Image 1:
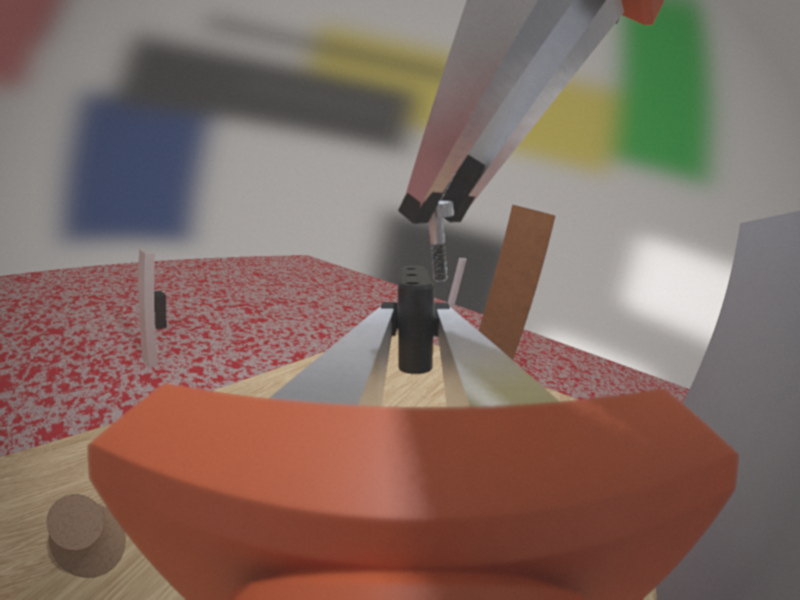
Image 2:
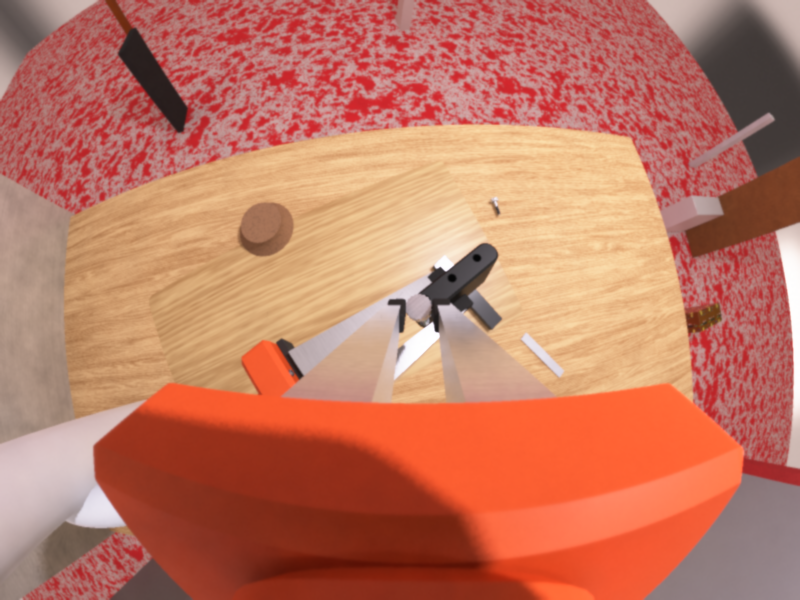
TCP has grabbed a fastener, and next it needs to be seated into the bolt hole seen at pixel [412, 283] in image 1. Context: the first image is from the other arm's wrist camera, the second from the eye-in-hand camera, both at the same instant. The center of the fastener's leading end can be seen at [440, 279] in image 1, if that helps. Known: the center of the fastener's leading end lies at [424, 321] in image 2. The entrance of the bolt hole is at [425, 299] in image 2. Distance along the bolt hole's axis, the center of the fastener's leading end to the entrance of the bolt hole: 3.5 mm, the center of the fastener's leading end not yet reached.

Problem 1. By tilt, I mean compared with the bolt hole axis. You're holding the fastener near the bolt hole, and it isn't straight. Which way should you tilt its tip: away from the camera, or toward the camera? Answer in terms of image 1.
toward
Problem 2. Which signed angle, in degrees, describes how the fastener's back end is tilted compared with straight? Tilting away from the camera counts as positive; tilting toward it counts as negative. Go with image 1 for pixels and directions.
-7.1°
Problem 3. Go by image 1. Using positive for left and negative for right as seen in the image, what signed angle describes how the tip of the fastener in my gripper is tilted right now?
-5.2°
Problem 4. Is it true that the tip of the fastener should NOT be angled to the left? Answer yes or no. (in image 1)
no
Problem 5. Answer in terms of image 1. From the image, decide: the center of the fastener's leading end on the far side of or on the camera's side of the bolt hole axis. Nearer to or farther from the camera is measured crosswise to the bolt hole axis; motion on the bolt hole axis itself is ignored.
camera's side
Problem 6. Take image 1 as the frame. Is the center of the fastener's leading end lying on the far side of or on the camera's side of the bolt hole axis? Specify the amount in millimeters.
camera's side, 9.7 mm
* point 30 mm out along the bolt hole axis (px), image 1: [412, 215]
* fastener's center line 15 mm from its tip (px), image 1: [437, 243]
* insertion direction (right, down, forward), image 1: [0.01, 0.97, 0.23]
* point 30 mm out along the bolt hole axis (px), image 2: [427, 282]
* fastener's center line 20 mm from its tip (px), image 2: [420, 312]
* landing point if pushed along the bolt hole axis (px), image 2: [424, 322]
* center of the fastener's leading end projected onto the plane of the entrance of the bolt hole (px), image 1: [440, 287]
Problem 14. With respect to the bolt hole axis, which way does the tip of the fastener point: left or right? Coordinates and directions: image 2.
right
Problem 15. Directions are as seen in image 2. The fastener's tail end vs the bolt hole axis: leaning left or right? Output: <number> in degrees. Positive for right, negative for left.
-8.7
